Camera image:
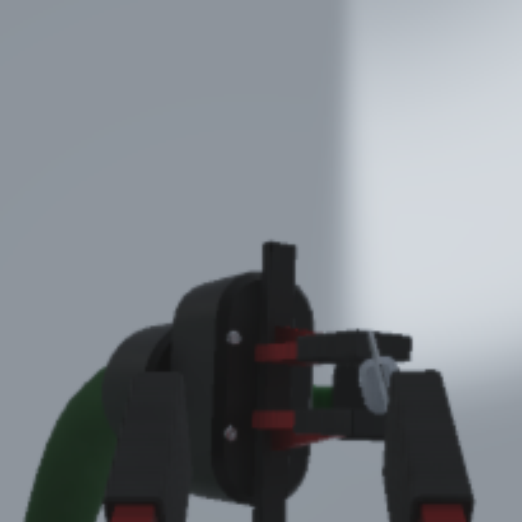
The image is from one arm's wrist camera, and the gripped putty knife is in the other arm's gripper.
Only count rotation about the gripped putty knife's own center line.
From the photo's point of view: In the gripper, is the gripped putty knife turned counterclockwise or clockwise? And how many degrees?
17° counterclockwise
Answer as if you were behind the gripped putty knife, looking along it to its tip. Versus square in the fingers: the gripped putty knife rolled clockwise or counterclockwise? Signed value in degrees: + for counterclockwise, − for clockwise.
-17
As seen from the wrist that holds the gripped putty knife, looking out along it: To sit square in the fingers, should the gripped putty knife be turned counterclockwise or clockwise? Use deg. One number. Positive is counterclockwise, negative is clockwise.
17
